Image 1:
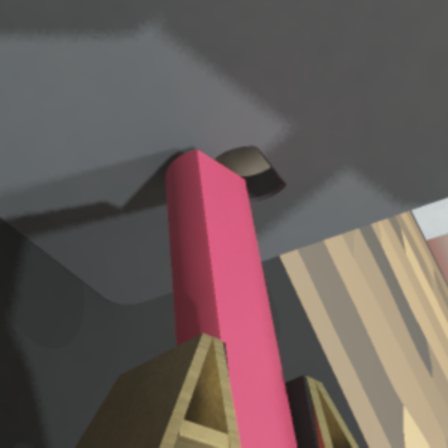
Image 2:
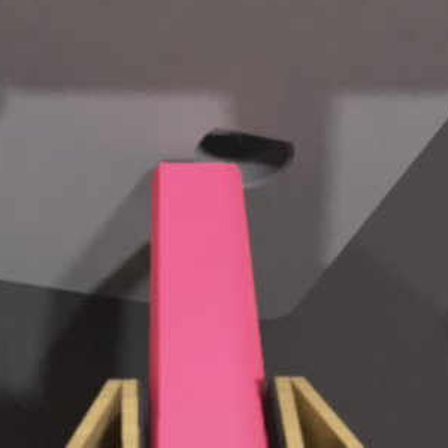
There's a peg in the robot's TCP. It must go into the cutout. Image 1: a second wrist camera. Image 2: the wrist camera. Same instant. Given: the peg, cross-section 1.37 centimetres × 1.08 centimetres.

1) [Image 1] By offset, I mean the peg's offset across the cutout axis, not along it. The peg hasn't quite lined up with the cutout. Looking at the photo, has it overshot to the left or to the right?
It has overshot to the left.
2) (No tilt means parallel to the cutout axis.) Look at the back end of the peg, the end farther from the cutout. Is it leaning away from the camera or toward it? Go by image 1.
Toward it
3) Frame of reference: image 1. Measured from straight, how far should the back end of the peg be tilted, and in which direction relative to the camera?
4°, away from the camera
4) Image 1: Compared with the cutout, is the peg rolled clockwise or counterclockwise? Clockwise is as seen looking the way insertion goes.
counterclockwise
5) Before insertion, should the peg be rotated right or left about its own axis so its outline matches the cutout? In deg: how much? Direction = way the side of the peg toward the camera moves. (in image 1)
right, 17 deg
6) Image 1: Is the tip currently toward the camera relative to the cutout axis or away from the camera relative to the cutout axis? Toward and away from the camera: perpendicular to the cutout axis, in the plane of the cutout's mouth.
toward
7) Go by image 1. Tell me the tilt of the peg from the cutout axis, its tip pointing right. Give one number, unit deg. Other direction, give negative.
-1
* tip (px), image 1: [205, 176]
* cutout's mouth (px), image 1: [247, 175]
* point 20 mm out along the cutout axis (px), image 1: [263, 275]
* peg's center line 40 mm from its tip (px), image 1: [235, 408]
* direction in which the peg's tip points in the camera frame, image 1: [-0.02, -0.62, 0.78]
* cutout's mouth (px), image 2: [243, 156]
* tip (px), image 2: [196, 180]
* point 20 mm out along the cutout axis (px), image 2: [260, 267]
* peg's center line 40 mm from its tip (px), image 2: [208, 437]
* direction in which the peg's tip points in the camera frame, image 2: [0.05, -0.63, 0.77]
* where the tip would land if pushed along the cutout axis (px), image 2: [195, 171]
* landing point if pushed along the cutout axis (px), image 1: [204, 168]
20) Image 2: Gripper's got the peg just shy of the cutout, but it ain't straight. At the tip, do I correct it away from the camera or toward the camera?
Toward
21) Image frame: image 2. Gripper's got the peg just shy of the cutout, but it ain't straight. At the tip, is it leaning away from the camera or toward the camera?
Away
